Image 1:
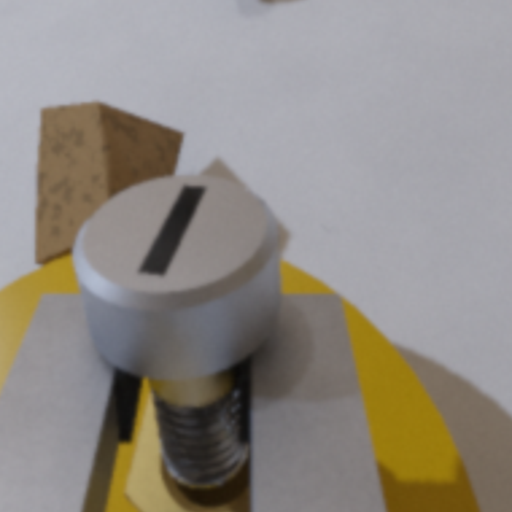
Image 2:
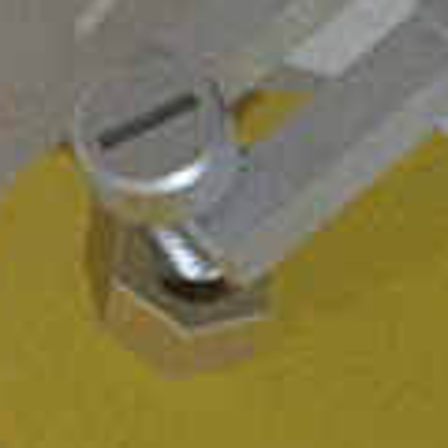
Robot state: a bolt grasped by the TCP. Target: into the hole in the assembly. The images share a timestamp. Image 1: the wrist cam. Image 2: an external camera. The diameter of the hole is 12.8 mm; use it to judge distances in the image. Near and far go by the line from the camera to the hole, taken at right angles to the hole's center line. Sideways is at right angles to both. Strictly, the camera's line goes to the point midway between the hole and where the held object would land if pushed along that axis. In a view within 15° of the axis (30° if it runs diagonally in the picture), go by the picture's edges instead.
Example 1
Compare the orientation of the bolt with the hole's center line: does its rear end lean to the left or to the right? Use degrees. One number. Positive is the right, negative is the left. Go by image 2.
-19
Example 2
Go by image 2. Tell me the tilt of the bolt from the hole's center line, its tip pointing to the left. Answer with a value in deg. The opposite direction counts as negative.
-19
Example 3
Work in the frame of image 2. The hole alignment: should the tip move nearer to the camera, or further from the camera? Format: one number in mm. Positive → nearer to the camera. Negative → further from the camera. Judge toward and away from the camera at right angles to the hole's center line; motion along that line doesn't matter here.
0.3
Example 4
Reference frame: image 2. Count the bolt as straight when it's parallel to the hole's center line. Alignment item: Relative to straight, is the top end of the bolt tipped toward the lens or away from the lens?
The top end is tipped 12° toward the lens.
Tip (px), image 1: (206, 447)
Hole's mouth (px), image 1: (211, 452)
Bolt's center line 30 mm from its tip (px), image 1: (182, 275)
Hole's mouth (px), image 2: (193, 263)
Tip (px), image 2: (199, 247)
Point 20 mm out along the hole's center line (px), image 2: (218, 185)
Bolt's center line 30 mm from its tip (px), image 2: (158, 146)
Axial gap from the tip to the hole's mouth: 3.8 mm
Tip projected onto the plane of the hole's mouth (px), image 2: (194, 261)
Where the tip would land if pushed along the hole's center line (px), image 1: (212, 454)
